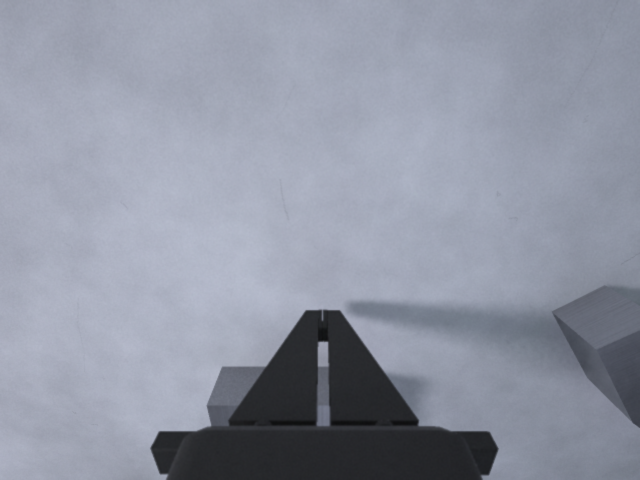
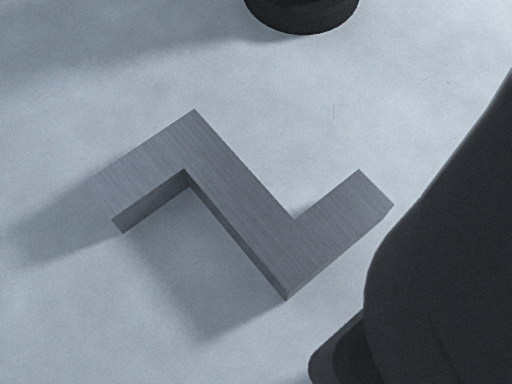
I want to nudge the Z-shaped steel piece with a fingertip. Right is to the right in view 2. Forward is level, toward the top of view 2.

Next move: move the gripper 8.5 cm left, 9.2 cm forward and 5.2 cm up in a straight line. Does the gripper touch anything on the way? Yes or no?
No
